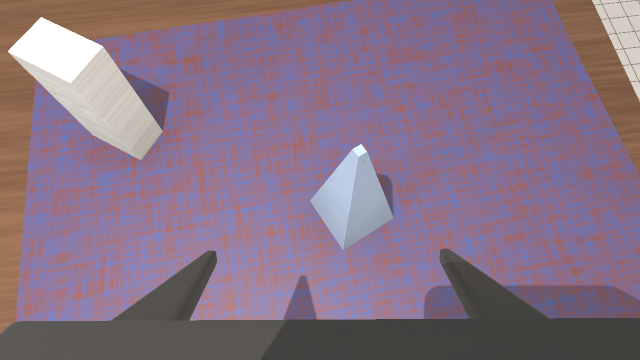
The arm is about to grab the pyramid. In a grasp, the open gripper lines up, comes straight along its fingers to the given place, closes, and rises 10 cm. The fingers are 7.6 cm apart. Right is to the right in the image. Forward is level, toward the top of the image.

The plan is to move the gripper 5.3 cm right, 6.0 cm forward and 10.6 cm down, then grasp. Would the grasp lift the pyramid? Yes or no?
No

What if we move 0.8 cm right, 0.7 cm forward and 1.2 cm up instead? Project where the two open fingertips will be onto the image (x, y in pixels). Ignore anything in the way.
[235, 226] and [470, 224]

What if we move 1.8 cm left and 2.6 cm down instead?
[187, 271] and [379, 270]

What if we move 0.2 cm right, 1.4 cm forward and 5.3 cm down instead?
[251, 254] and [415, 252]

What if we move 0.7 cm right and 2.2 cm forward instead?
[240, 195] and [451, 193]
